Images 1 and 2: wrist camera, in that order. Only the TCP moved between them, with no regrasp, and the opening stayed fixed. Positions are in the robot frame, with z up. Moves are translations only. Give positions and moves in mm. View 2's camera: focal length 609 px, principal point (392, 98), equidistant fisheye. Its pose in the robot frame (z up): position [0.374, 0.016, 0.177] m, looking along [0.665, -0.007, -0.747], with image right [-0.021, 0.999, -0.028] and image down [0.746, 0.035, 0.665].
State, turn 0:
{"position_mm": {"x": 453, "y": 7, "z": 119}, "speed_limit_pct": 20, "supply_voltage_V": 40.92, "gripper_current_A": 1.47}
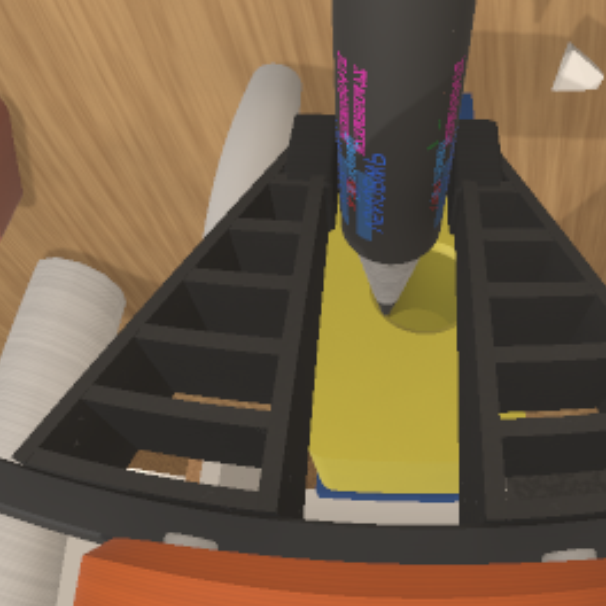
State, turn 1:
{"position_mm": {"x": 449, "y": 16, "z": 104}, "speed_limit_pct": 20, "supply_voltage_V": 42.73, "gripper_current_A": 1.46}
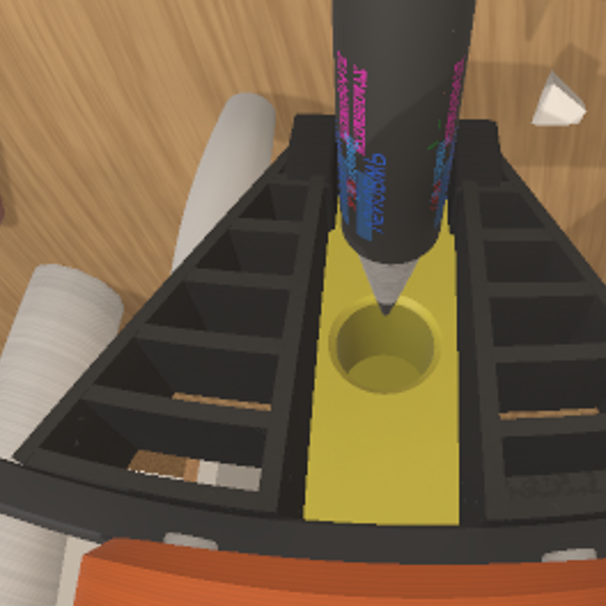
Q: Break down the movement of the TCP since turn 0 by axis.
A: {"x": -4, "y": 9, "z": -15}

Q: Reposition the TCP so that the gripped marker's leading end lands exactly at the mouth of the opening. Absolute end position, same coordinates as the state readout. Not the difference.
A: {"x": 461, "y": 16, "z": 106}

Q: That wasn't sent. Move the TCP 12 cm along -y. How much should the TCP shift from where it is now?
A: {"x": 0, "y": -120, "z": 0}

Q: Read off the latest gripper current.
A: 1.46 A
